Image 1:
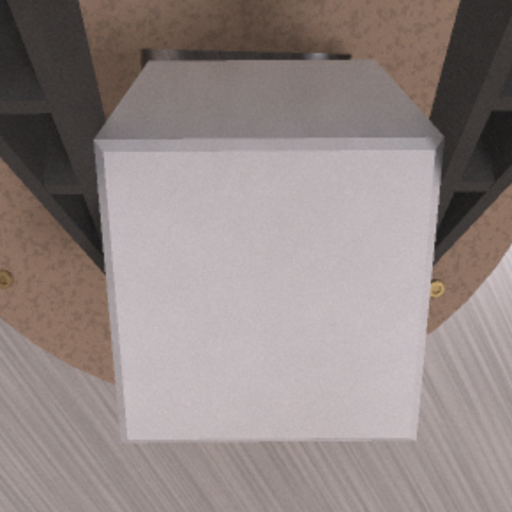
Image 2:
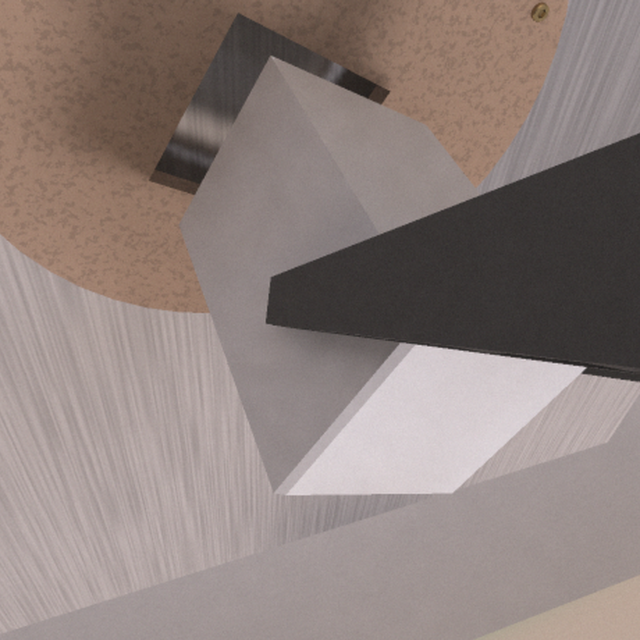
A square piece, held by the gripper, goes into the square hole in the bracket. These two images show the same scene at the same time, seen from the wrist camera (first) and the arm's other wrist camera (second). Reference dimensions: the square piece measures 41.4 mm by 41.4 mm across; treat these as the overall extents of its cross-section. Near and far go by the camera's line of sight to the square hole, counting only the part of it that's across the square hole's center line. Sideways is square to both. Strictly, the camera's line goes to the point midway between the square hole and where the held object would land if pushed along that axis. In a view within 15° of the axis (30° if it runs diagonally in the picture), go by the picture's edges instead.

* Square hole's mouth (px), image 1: (244, 159)
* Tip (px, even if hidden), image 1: (262, 172)
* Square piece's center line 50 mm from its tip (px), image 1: (266, 255)
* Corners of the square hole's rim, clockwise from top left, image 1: (140, 48), (352, 54), (337, 258), (147, 253)
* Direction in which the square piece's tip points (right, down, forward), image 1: [-0.01, -0.49, 0.87]
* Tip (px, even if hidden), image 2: (302, 170)
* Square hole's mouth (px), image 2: (271, 135)
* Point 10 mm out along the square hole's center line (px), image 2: (285, 160)
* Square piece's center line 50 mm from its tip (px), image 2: (394, 335)
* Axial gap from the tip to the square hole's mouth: 12.4 mm
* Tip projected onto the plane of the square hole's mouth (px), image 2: (284, 139)
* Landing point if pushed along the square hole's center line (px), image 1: (261, 158)
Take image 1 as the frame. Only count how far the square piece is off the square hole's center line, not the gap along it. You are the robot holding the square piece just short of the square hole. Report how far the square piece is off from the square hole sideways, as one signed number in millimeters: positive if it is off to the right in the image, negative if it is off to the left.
+3.5 mm
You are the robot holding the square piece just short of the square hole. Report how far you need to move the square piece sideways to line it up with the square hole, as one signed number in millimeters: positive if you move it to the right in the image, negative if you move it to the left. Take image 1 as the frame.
-3.5 mm
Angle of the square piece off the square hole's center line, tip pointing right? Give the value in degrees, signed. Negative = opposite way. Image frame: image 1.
0
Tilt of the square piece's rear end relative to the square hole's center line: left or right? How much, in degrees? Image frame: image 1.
0°
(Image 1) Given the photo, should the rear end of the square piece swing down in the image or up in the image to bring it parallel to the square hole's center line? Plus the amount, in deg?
0°
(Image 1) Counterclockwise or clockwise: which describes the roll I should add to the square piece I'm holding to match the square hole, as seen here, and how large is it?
Clockwise, 2°.
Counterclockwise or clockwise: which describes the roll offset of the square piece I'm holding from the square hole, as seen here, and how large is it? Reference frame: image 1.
Counterclockwise, 2°.
